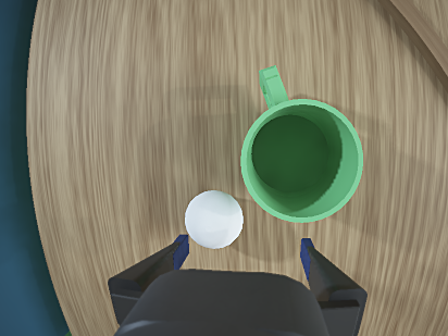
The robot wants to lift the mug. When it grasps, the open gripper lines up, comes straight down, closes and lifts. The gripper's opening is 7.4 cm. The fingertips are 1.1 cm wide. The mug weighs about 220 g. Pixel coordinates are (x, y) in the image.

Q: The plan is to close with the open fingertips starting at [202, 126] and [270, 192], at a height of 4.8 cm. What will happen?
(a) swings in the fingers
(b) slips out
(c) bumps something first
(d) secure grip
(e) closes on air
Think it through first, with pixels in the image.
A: Way in: a finger hits the mug at [273, 214].
Answer: c
